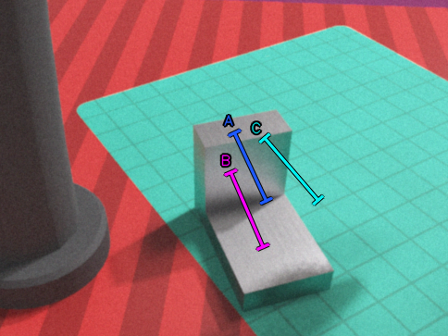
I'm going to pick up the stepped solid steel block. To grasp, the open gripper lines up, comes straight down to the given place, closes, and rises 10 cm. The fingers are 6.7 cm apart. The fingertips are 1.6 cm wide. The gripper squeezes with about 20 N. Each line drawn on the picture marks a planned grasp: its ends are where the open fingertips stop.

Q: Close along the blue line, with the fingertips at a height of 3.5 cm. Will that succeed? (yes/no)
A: yes
